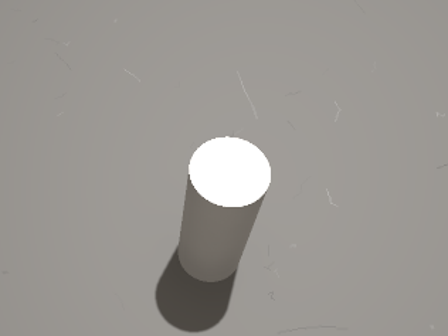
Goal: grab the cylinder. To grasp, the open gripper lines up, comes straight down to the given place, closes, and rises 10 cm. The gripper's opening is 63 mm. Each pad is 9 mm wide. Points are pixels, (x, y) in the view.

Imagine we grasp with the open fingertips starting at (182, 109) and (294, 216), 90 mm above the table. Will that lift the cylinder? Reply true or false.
false
